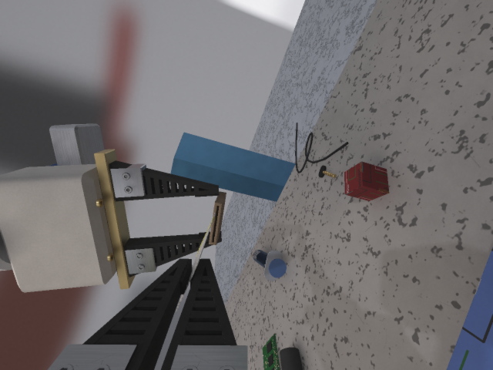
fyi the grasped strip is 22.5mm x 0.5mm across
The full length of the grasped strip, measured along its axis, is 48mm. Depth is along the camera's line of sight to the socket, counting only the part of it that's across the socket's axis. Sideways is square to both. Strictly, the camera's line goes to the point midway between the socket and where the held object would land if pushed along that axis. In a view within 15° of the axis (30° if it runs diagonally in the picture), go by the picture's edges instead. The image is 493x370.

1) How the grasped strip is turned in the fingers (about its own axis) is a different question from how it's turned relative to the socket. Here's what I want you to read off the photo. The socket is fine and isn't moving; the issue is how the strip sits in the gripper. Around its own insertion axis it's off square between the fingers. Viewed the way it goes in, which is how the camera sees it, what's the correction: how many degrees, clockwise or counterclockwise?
24 degrees counterclockwise
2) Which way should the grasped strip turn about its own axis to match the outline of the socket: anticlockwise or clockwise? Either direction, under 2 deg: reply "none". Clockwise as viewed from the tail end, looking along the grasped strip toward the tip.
Anticlockwise
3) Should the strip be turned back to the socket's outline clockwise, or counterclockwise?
counterclockwise
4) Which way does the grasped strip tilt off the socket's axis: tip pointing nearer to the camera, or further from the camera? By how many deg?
0 deg
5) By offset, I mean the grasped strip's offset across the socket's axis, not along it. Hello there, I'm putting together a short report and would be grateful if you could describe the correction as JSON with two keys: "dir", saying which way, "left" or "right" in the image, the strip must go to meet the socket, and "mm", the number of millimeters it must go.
{"dir": "right", "mm": 3}
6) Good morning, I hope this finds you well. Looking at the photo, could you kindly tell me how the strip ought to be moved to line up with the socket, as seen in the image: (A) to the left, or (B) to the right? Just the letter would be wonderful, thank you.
B
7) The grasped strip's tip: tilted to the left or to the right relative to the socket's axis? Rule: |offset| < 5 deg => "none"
none
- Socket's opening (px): (215, 224)
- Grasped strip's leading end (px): (207, 230)
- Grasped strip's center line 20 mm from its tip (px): (200, 249)
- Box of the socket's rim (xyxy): [211, 205, 219, 242]
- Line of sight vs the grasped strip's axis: 27 deg
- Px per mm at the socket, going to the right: 1.7
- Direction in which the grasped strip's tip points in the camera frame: [0.01, -0.26, 0.97]
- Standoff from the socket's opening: 9 mm
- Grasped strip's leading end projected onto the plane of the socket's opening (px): (210, 224)
